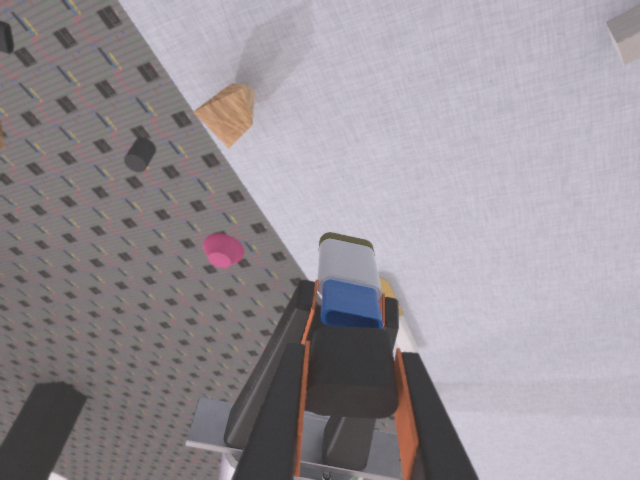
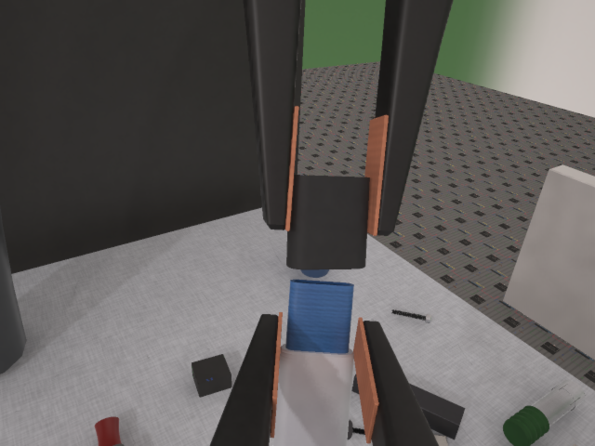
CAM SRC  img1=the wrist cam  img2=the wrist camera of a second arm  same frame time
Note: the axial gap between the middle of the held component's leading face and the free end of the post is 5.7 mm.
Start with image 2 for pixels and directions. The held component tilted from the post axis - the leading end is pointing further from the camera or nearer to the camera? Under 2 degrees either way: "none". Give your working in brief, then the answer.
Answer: If it were straight, the held component would be seen about 82° from end-on
It's seen about 79° from end-on
Its rear end leans 82 - 79 = 3° nearer to the camera, so its leading end points further from the camera
Final answer: Further
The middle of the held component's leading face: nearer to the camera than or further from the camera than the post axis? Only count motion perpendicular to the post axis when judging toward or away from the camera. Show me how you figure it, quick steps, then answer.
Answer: Image 2: leading end at [326, 266], post at [322, 282]
Image 1: leading end at [352, 340], post at [352, 321]
Let g be the gap along the axis, d the offset away from image 2's camera, and s the offset to the right in image 2
s ≈ 0.9 mm
In image 2 it looks 5.0 mm out along the axis: 0.98 g + 0.18 d = 5.0
In image 1 it looks 5.8 mm out along the axis: 0.51 g - 0.79 d + 0.33 s = 5.8
Solving: g = 5.7 mm, d = -3.3 mm
Final answer: Nearer
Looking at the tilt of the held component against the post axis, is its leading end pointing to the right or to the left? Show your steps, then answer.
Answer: Leading end at [326, 266]
20 mm back along its center line: [328, 200]
If it were straight, that would be at [331, 200]
The difference has a component of 2.5 px to the left
At about 3.34 px/mm, that's 2.5 / 3.34 = 0.7 mm
Its rear end leans asin(0.7 / 20) = 2° that way, so its leading end points to the right
Final answer: Right
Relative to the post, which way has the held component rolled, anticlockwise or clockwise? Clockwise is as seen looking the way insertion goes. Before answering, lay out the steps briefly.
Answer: Across its leading end, its midline runs from [287, 266] to [363, 265]
Matched to the post, that would run from [286, 265] to [366, 267]
So it's rolled about 12° anticlockwise
Final answer: Anticlockwise
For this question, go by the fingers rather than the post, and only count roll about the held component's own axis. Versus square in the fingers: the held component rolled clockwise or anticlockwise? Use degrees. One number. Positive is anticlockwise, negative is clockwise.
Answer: 4
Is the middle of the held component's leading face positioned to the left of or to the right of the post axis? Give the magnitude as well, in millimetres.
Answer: Right, 0.9 mm
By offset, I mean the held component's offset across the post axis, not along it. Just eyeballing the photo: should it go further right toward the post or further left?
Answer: It should go further left.
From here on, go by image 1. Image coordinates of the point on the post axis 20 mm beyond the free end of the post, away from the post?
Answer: [355, 358]
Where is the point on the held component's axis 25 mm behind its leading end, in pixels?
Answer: [351, 395]
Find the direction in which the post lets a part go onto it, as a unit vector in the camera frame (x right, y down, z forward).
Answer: [0.02, -0.38, 0.93]
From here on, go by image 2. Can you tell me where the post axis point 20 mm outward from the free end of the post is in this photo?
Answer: [327, 218]
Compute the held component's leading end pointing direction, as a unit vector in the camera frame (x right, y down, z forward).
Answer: [-0.03, 0.99, 0.11]
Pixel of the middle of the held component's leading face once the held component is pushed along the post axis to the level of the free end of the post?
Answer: [324, 284]
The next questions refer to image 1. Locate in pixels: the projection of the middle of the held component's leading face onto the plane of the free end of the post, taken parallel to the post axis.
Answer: [351, 331]
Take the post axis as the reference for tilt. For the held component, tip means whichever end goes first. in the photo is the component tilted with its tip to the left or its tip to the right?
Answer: right
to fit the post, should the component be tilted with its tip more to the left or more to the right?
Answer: left
